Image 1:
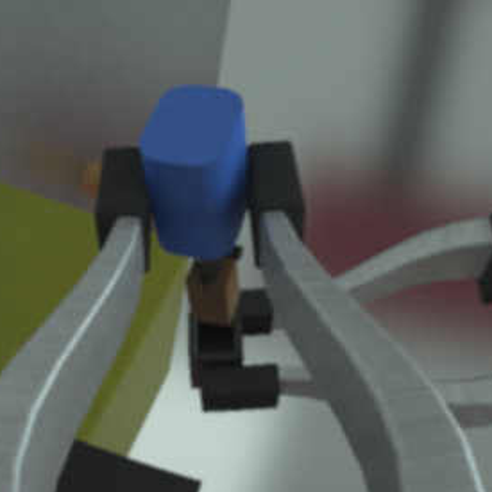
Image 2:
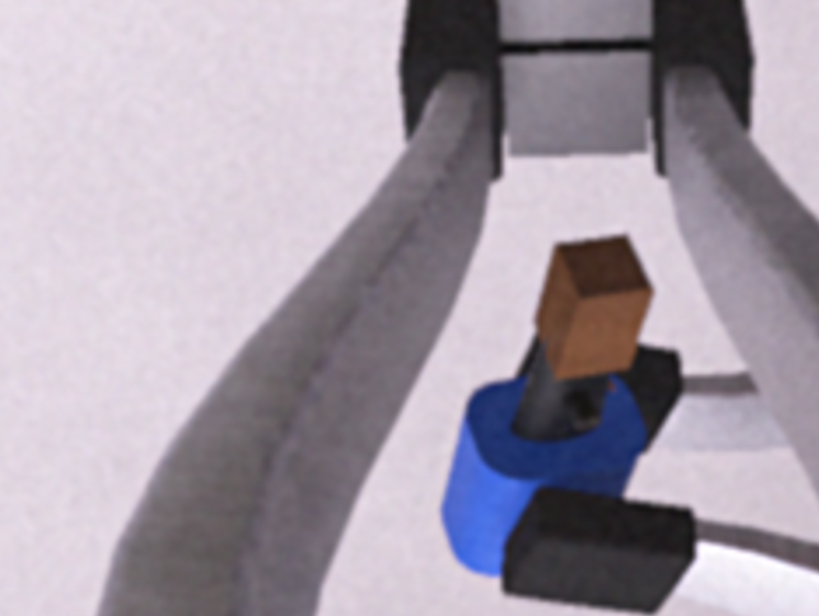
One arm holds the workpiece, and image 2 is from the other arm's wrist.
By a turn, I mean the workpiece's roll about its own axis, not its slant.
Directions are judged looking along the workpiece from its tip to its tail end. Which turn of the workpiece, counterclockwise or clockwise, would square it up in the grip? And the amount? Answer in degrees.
clockwise, 18°
